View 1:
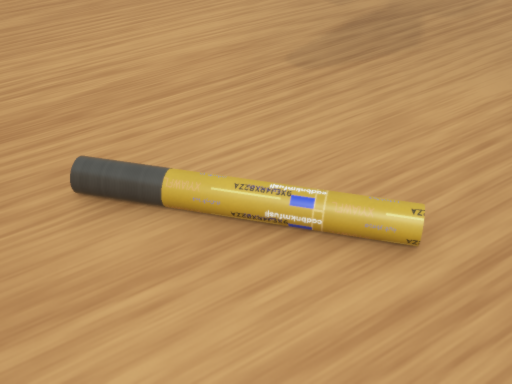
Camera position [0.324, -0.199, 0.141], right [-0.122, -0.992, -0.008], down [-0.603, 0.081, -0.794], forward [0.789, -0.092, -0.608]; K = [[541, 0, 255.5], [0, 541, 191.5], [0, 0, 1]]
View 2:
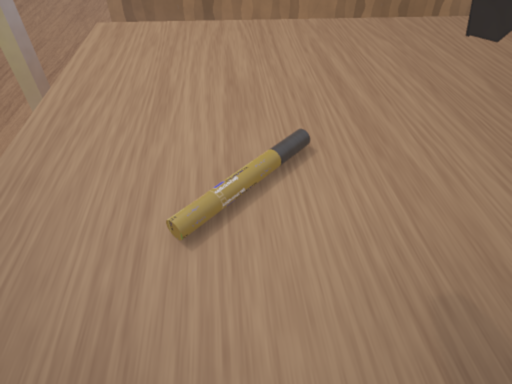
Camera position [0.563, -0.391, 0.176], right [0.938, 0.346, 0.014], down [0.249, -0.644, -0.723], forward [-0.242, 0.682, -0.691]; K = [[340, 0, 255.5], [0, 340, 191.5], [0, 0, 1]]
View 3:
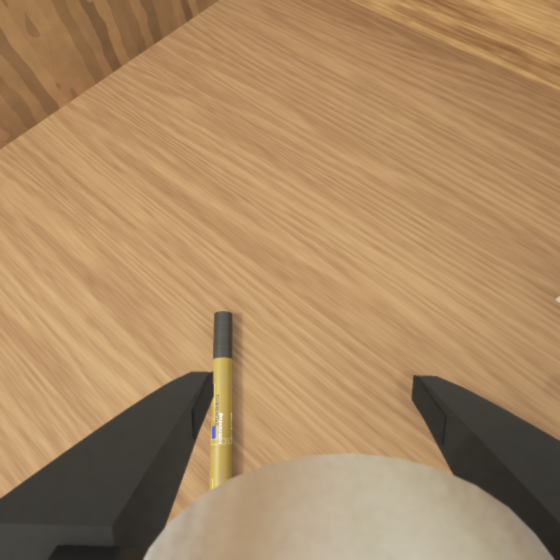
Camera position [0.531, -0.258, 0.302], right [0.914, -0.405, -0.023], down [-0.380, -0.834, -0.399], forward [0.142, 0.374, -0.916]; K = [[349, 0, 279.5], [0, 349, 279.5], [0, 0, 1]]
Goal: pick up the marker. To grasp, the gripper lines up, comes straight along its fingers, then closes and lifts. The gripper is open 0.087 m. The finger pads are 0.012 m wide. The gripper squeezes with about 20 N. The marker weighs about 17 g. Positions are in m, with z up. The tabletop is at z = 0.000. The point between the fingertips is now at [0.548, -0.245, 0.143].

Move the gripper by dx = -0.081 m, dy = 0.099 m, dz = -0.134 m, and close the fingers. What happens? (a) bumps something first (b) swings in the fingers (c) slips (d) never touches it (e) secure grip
a

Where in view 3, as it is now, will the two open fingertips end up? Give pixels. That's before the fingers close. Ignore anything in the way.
[119, 334] and [218, 336]

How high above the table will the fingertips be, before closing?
0.008 m
